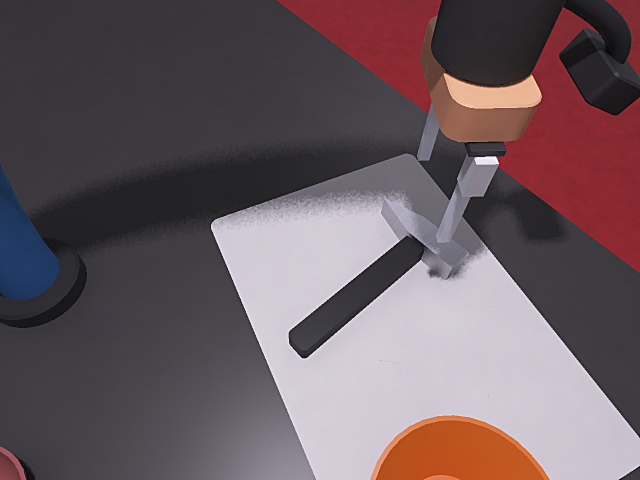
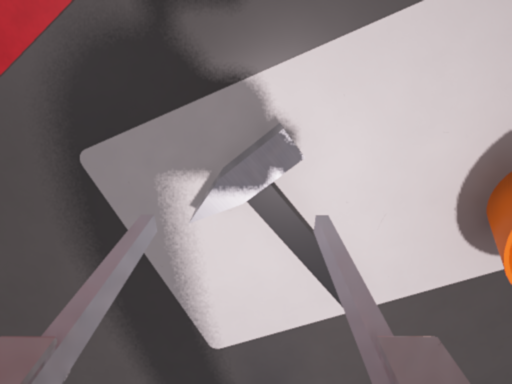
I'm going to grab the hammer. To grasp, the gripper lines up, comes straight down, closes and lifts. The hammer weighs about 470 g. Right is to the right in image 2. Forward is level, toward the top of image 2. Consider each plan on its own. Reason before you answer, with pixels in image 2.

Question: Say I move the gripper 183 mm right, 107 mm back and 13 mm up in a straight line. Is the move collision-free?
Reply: Path of the gripper's tip: (235, 222) to (507, 366)
Height above the table: 78 mm to 91 mm
Nothing is in the way.
Answer: Yes.

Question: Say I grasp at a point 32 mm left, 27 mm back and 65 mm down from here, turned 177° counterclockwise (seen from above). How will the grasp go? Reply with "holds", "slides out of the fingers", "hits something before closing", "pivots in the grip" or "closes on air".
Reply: Open fingertips: (149, 208) and (255, 213)
Their height above the table: 13 mm
Way in: a finger hits the hammer at (263, 220).
Answer: hits something before closing

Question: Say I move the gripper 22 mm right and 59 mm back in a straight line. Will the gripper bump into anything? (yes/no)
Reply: Path of the gripper's tip: (235, 222) to (272, 300)
Height above the table: 78 mm to 78 mm
Nothing is in the way.
Answer: no
